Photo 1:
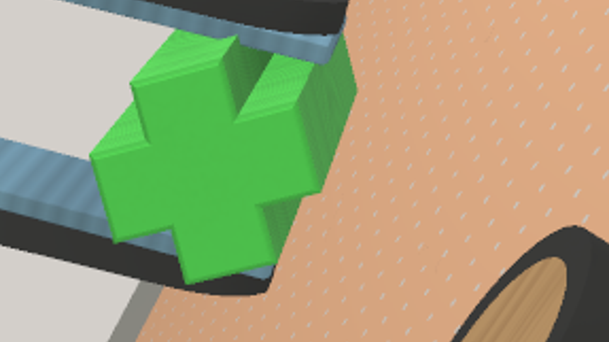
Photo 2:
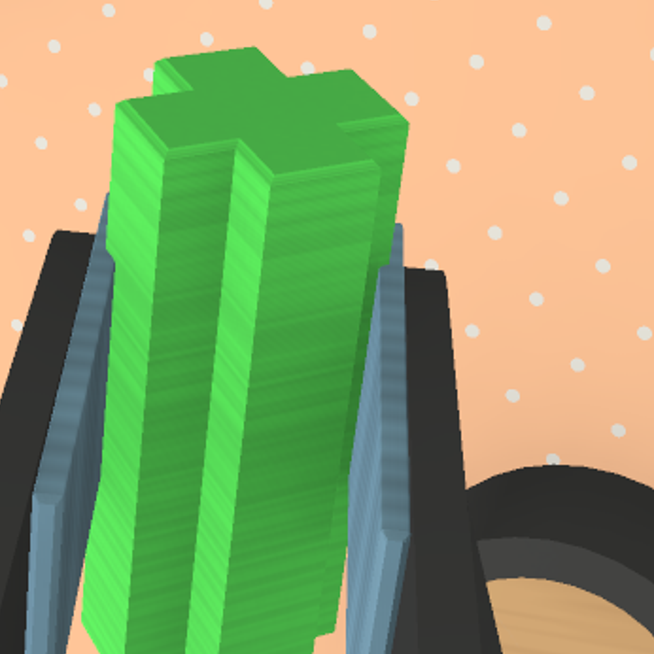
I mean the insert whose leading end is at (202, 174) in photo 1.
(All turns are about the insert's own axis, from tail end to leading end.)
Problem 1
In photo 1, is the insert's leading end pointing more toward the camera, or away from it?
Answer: toward
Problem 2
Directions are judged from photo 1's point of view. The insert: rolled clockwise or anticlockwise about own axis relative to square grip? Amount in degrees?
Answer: anticlockwise, 29°
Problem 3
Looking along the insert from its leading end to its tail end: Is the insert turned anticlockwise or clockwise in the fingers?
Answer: anticlockwise
